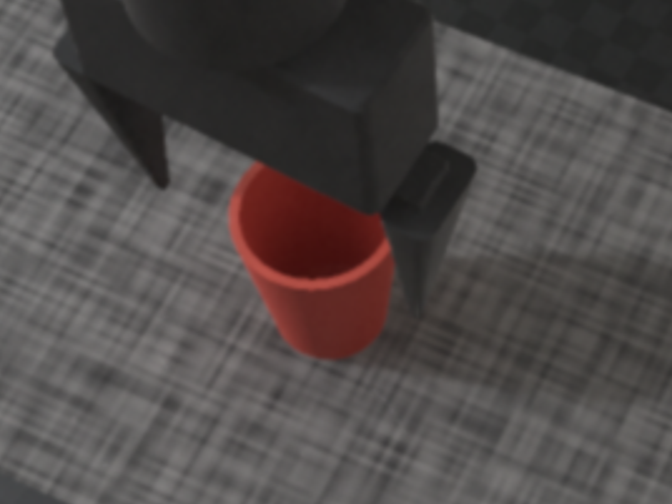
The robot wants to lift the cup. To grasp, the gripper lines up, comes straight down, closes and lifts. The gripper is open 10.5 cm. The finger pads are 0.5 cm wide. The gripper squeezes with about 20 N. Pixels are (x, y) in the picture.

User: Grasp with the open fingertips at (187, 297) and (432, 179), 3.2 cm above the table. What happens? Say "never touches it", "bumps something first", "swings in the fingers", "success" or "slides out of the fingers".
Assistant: success
